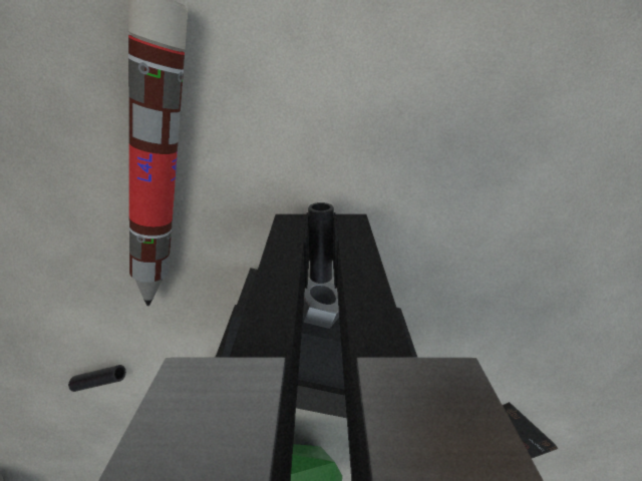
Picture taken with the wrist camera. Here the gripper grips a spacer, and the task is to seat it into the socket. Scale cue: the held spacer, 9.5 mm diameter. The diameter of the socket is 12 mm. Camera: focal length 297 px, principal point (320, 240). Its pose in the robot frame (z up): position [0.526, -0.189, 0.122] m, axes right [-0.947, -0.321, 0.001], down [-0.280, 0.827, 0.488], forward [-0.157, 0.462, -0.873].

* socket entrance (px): (323, 294)
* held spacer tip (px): (320, 276)
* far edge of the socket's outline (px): (326, 286)
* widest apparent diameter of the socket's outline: 27 px
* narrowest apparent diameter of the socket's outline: 17 px
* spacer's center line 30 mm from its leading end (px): (320, 210)
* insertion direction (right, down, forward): [-0.32, 0.83, 0.46]
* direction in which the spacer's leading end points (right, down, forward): [0.00, 0.87, 0.49]
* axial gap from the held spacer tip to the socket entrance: 9 mm
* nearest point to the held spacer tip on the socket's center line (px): (330, 278)
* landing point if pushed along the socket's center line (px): (314, 292)
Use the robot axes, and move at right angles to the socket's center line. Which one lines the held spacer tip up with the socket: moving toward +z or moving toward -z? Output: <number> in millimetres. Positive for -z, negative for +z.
0
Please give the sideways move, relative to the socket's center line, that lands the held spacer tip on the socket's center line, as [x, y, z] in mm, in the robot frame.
[-4.0, 0.0, -0.3]
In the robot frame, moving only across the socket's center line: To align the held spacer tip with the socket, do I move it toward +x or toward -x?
-x
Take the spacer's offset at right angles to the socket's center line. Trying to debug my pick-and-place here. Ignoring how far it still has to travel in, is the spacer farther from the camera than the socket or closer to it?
Closer
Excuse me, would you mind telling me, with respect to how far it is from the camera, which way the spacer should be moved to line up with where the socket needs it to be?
Farther from the camera
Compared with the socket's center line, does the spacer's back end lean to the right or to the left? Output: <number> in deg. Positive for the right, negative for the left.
-18
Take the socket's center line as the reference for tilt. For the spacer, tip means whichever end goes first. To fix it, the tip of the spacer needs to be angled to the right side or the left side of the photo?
It needs to be angled to the left side.
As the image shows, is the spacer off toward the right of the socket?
No
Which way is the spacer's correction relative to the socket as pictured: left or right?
Right
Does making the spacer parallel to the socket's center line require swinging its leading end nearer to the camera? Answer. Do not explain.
yes
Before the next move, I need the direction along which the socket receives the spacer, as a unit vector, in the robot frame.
[0.00, 1.00, 0.00]
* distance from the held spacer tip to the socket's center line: 4 mm
